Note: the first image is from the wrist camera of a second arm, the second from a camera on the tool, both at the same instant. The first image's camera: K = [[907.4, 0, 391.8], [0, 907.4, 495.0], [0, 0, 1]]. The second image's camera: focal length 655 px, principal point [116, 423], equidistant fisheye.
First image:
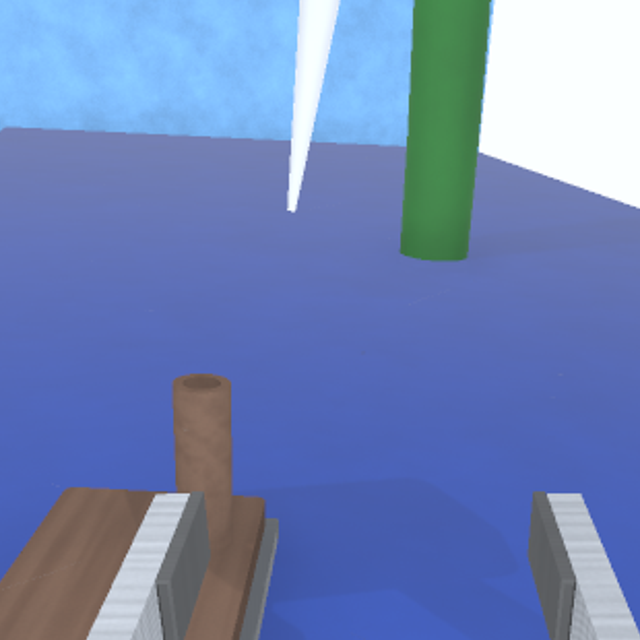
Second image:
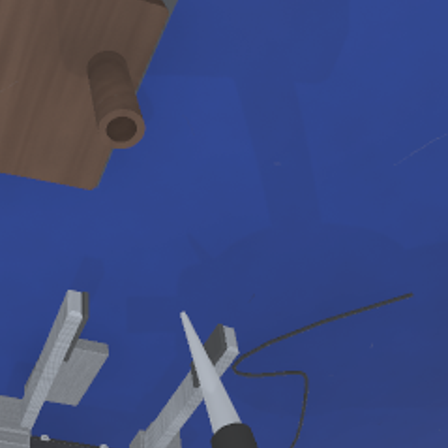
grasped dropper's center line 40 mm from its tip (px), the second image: [225, 421]
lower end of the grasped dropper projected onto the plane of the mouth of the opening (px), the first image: [287, 430]
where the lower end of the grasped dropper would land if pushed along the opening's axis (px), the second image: [158, 214]
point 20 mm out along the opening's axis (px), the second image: [129, 163]
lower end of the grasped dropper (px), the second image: [182, 313]
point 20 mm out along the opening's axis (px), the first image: [199, 306]
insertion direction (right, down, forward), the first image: [-0.07, 0.90, 0.44]

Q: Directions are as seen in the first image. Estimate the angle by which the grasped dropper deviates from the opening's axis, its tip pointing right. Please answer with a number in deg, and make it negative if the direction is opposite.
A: -7

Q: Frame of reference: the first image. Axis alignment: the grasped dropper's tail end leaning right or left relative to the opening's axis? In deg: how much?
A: right, 7°

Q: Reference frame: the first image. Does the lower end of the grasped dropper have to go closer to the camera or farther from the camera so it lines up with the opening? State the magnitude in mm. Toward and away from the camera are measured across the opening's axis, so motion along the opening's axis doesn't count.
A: farther, 32.1 mm

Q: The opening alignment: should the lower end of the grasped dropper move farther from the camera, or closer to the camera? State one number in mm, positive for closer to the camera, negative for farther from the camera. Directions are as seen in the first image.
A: -32.1
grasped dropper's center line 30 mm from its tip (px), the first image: [312, 52]
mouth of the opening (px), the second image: [121, 129]
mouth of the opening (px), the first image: [201, 382]
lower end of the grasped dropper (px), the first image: [291, 210]
